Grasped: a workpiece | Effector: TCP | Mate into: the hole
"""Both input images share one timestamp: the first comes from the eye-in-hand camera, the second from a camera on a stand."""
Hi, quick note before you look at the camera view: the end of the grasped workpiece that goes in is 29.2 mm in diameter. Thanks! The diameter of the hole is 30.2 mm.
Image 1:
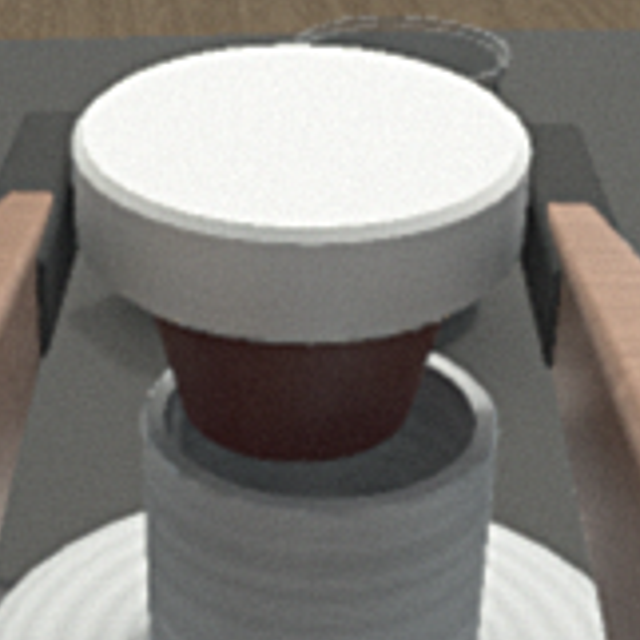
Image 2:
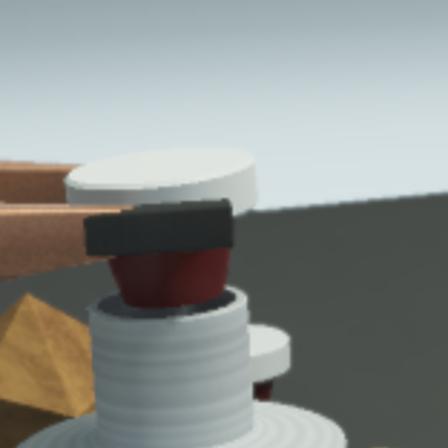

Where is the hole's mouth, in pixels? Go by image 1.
(320, 412)
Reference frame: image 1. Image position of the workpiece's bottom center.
(296, 397)
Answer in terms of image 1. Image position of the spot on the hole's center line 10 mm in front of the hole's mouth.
(322, 321)
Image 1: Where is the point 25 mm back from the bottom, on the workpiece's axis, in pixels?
(300, 164)
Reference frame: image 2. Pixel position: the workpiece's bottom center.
(174, 295)
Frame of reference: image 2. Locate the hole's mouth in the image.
(167, 301)
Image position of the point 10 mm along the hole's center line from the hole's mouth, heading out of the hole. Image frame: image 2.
(164, 256)
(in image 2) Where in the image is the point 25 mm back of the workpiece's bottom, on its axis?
(161, 182)
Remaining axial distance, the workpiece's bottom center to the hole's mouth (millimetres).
0.7 mm
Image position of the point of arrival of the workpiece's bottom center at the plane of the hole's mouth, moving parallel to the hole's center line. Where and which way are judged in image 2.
(174, 298)
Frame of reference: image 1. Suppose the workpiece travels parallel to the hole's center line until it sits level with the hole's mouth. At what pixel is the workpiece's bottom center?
(296, 403)
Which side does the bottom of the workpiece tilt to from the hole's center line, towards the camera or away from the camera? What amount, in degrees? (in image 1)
Away, 3°
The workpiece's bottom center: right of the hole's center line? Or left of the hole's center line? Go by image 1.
Left
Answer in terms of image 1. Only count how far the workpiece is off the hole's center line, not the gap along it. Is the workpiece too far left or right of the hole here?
left
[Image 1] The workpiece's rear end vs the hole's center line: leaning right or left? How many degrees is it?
0°
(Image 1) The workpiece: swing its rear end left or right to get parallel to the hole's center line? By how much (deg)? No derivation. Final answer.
0°
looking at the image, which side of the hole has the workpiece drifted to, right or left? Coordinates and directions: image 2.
right
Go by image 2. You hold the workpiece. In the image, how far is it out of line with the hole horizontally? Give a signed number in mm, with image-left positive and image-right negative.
-1.6 mm
